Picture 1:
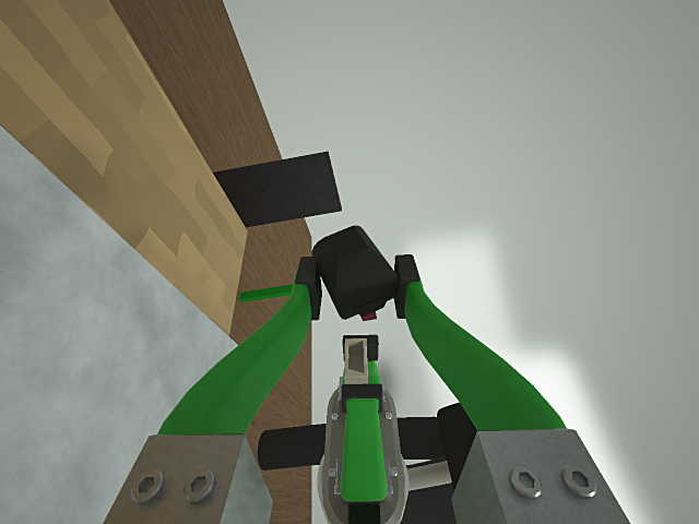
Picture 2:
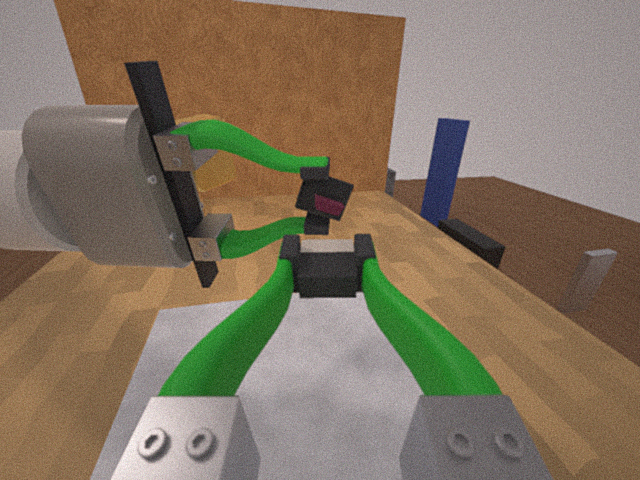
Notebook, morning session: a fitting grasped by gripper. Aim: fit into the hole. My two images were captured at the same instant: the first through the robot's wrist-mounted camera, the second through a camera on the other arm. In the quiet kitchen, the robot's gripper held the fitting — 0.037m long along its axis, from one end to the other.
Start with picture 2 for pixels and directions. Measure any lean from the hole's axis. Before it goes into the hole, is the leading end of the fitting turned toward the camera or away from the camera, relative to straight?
toward
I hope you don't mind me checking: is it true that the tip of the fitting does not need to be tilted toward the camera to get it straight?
Yes
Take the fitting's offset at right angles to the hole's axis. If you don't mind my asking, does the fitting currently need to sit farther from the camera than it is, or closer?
farther
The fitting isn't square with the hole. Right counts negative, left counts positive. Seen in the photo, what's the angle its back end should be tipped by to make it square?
-7°
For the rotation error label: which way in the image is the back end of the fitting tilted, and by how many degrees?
Left, 7°
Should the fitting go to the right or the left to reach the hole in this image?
The left
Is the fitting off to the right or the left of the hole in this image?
The right
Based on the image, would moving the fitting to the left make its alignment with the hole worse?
No
